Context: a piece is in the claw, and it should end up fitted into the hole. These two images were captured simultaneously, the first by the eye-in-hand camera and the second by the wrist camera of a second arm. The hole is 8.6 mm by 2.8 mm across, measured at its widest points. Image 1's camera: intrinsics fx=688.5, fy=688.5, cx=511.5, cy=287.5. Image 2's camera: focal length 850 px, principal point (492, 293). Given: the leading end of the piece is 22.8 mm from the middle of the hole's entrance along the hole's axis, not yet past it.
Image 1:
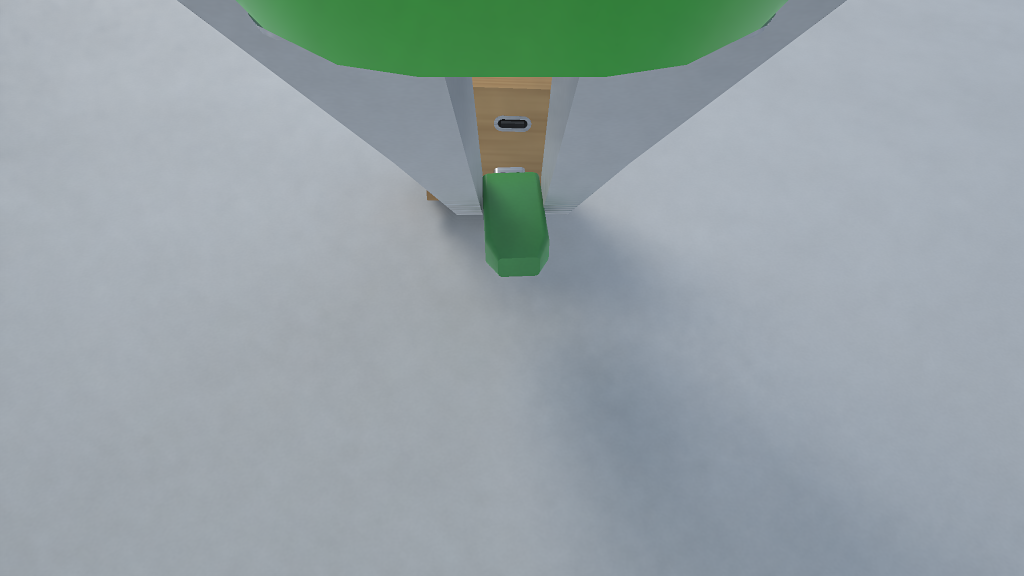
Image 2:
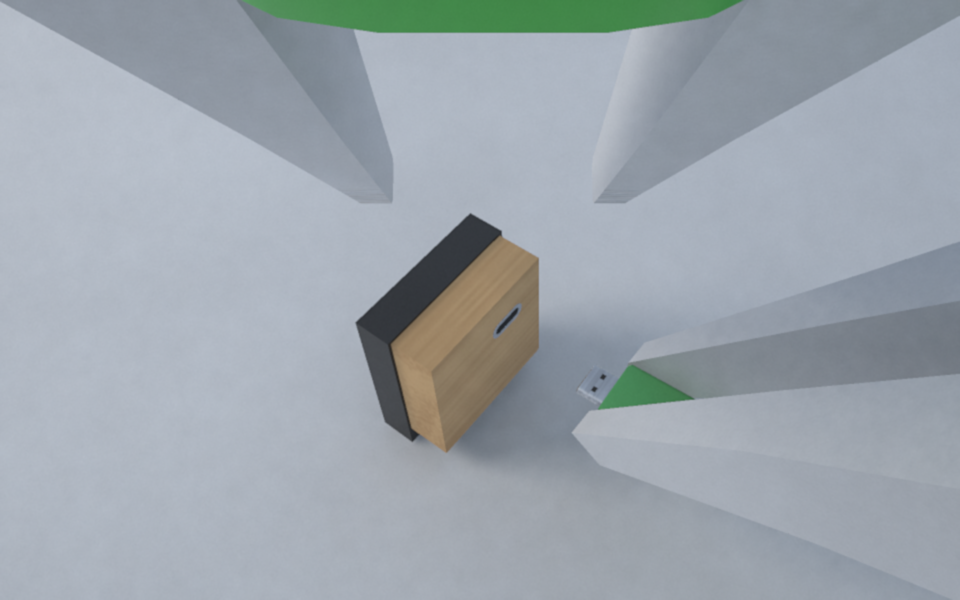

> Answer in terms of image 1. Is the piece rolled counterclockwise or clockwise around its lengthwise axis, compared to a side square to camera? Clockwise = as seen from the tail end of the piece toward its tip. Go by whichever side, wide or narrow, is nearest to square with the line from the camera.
clockwise
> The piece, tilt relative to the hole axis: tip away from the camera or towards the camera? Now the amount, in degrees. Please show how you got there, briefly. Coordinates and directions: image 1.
If it were straight, the piece would be seen about 32° from end-on
It's seen about 32° from end-on
Its tail end leans 32 - 32 = 0°
So: 0°
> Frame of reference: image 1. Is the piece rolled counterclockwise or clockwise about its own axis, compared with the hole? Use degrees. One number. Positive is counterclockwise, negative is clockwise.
3
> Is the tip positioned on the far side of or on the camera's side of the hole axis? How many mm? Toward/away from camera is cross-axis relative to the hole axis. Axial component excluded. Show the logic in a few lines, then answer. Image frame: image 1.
Image 1: tip at (509, 170), hole at (512, 123)
Image 2: tip at (585, 378), hole at (507, 320)
Let g be the gap along the axis, d the offset away from image 1's camera, and s the offset to the right in image 1
s ≈ -1.3 mm
In image 1 it looks 12.0 mm out along the axis: 0.47 g + 0.88 d + 0.01 s = 12.0
In image 2 it looks 21.5 mm out along the axis: 0.93 g + 0.34 d + 0.15 s = 21.5
Solving: g = 22.8 mm, d = 1.5 mm
So: 1.5 mm to the far side
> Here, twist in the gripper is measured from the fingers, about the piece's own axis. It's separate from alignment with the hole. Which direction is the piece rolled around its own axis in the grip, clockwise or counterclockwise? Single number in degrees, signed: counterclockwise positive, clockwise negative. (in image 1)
0
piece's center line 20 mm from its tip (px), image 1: (513, 215)
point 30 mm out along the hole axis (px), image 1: (514, 181)
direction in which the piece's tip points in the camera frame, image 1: [-0.06, -0.66, 0.75]
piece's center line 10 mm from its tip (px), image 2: (624, 400)
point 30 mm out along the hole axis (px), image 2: (616, 388)
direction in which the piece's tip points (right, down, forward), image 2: [-0.81, -0.45, 0.38]
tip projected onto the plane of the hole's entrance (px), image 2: (504, 327)
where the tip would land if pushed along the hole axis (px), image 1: (508, 128)
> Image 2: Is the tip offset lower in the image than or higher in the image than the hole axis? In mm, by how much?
1.8 mm lower
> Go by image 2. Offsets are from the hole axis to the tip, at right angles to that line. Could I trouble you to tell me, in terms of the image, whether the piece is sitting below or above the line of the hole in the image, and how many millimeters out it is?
Below, 1.8 mm
